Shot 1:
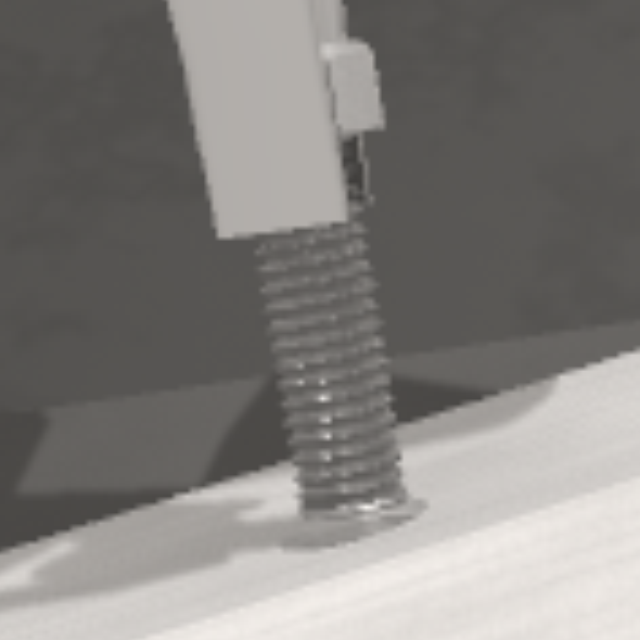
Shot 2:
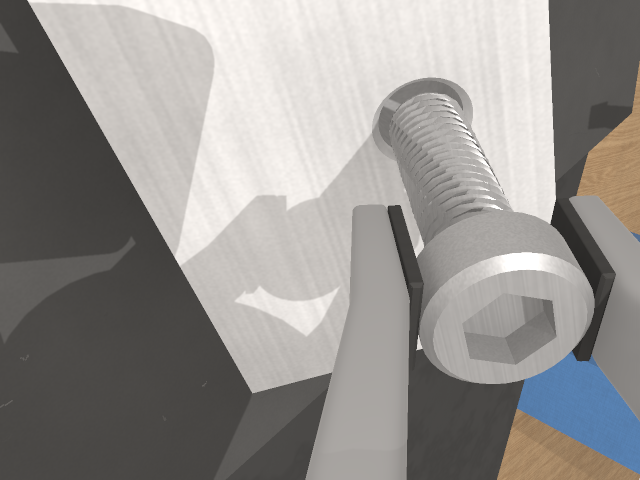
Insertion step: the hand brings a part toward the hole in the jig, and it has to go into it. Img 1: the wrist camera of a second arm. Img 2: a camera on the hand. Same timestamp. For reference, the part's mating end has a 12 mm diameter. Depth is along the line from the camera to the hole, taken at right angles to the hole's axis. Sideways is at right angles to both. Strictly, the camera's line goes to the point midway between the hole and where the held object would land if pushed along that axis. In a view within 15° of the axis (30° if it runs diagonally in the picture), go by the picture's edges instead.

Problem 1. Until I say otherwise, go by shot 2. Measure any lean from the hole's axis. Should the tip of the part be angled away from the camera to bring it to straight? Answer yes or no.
no
